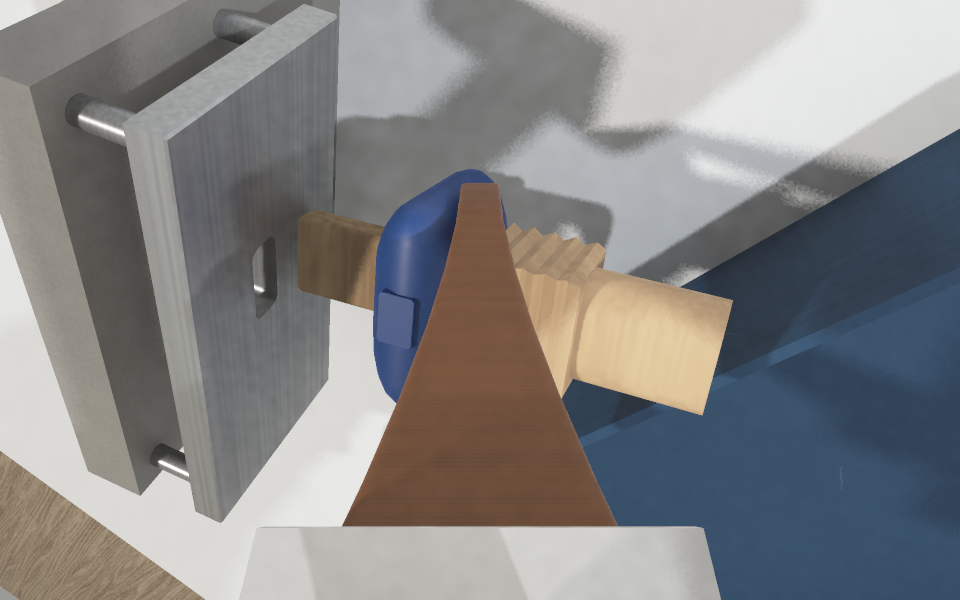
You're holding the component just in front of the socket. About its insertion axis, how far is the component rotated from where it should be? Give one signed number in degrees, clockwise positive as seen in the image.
+16°

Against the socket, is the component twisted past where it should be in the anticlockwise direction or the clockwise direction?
clockwise

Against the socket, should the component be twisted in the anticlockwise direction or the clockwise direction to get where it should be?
anticlockwise

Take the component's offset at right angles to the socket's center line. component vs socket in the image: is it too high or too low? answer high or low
high

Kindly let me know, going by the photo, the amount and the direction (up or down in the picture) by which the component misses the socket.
Up, 7.8 mm

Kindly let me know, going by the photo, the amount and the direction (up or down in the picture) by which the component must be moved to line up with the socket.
Down, 7.8 mm

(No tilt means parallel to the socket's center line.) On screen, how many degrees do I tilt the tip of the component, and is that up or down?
6°, up

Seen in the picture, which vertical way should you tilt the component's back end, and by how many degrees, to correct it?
Down, 6°

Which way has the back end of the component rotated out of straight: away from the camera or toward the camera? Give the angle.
Toward the camera, 7°

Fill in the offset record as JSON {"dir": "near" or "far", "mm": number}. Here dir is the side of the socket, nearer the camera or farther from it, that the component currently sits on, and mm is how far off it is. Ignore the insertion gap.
{"dir": "far", "mm": 8.9}

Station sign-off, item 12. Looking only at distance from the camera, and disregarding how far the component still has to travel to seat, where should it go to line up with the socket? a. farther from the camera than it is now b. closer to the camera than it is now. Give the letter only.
b

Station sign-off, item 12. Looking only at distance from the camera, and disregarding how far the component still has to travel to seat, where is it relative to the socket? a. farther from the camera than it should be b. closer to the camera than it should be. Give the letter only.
a

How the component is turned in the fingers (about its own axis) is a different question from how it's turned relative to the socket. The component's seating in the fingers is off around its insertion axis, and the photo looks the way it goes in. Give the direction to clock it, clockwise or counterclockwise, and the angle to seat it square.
counterclockwise, 16°

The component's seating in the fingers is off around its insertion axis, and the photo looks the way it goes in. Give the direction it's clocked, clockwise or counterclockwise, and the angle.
clockwise, 16°
